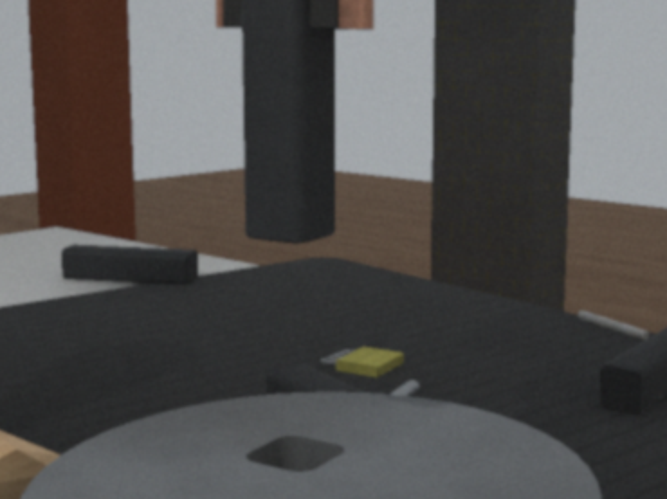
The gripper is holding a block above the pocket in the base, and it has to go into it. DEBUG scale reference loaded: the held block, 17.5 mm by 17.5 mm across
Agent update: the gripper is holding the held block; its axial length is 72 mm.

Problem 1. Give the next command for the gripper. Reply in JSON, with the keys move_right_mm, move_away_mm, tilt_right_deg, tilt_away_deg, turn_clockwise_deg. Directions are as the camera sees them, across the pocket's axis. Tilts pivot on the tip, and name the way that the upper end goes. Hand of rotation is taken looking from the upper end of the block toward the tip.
{"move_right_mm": 0.8, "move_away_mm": 0.6, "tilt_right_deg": 0, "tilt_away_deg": 0, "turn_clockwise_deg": 0}
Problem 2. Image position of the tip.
(290, 236)
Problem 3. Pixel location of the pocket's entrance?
(295, 453)
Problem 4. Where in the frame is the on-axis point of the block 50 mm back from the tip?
(288, 27)
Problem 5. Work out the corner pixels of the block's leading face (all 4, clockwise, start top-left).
(244, 237), (283, 228), (336, 234), (298, 244)
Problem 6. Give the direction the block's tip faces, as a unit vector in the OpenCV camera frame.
[-0.02, 0.98, 0.18]
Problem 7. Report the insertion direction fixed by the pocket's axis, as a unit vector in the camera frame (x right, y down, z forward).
[-0.02, 0.98, 0.18]
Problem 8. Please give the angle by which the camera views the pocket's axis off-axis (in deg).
69 degrees
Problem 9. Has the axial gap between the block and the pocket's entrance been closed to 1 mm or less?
No
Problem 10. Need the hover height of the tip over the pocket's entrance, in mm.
55.9 mm
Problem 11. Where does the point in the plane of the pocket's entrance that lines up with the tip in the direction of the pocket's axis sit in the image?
(292, 453)
